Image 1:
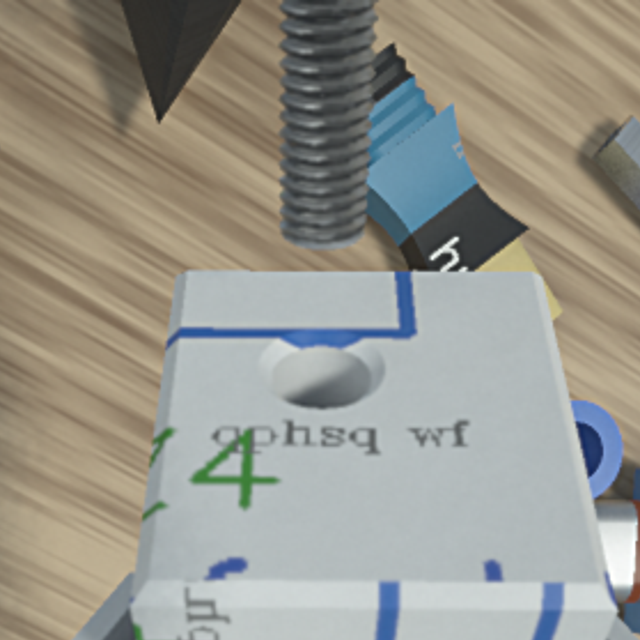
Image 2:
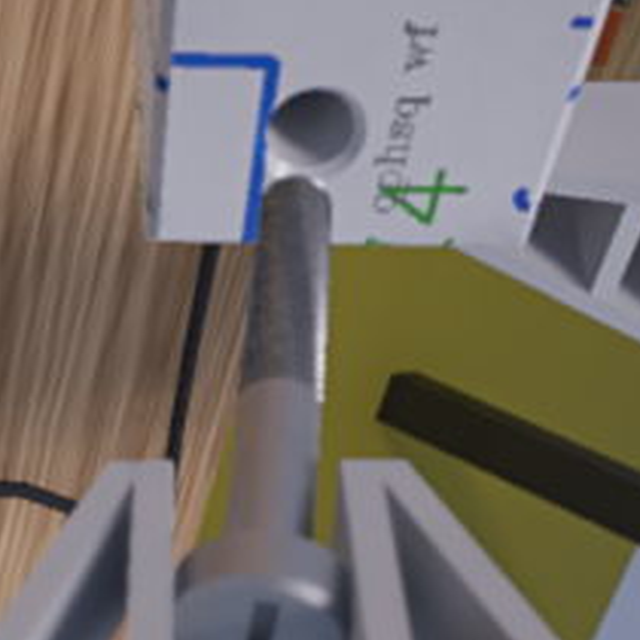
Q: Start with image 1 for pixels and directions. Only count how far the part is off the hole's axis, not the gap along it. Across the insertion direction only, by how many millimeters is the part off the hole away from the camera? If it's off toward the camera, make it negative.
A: +2 mm
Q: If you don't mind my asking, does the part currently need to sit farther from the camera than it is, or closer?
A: closer
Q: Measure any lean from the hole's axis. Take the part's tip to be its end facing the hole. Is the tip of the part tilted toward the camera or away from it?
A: toward
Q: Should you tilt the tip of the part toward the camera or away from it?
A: away
